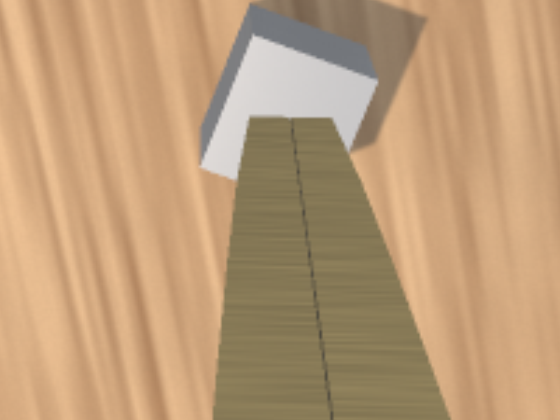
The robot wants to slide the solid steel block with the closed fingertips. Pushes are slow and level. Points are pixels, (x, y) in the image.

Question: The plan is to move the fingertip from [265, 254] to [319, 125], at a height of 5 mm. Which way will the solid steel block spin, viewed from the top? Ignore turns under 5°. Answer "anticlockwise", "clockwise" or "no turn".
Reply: anticlockwise

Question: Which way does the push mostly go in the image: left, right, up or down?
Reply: up
